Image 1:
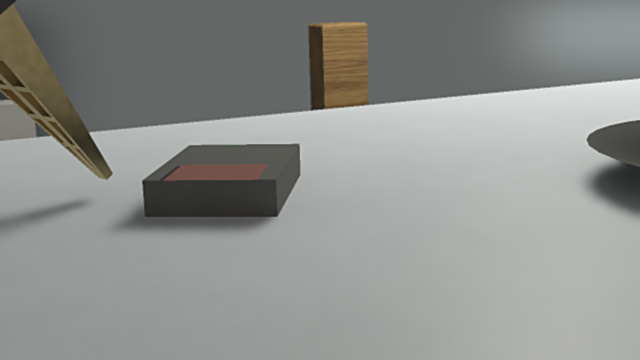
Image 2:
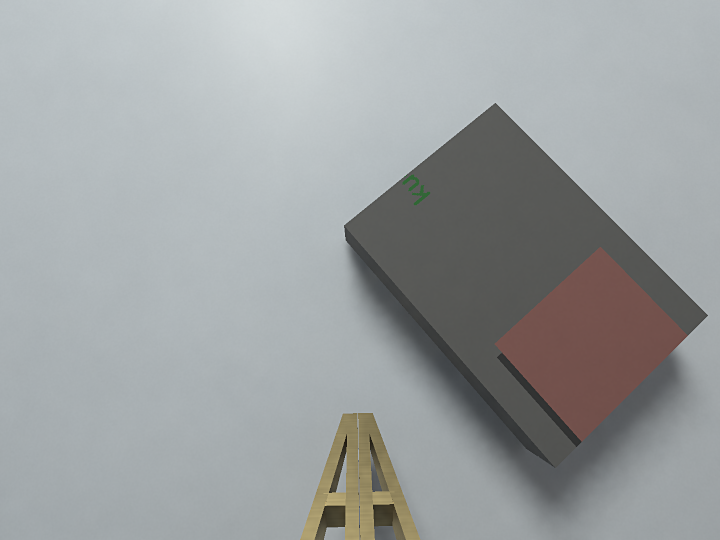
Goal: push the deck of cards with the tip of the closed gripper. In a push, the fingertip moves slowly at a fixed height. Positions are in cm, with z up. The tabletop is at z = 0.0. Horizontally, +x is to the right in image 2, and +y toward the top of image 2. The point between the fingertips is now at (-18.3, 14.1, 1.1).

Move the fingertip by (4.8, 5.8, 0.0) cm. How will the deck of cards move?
It slides, and turns clockwise by about 20° (seen from above).

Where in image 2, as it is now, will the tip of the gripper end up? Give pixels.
(496, 242)

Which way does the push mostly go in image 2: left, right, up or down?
up

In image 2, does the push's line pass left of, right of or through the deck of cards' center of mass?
Left of it

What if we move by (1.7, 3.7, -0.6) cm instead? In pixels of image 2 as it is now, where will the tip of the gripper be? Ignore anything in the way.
(407, 304)

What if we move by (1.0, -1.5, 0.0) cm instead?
(389, 469)

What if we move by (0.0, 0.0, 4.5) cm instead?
(358, 468)

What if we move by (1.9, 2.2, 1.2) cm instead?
(423, 348)
